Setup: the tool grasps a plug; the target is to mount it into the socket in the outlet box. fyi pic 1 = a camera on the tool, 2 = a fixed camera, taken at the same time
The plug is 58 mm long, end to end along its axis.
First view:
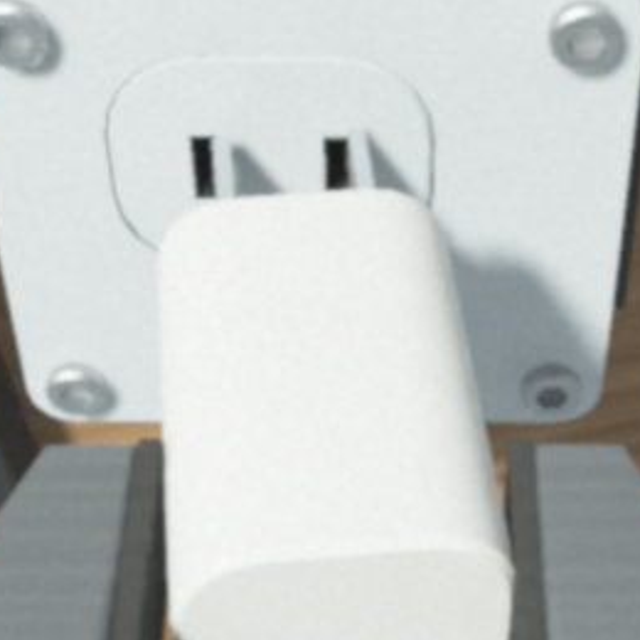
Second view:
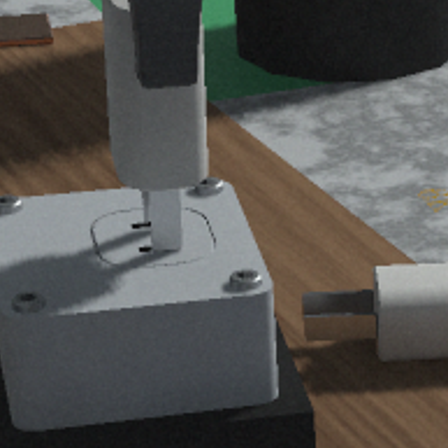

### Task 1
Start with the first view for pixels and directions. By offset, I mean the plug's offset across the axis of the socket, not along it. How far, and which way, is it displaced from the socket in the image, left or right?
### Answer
1.6 mm right

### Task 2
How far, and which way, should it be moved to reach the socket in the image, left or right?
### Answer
1.6 mm left

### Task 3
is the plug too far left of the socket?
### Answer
no

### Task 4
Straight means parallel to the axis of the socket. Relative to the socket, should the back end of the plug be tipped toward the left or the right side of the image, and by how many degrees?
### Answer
Toward the left side, 6 degrees

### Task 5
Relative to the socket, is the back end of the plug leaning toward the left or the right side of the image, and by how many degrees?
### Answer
Toward the right side, 6 degrees

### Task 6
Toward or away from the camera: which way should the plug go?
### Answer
Away from the camera
